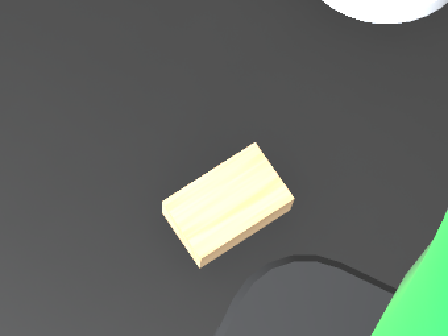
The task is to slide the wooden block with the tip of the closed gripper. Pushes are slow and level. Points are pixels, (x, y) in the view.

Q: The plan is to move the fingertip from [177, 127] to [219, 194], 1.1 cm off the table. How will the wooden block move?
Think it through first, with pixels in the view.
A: In the view, it goes mostly down.
The center of mass is at [227, 205].
The push's line passes through the center of mass.
Pushing down, through the center of mass, slides it with almost no turn.
Answer: It slides along with almost no turn.
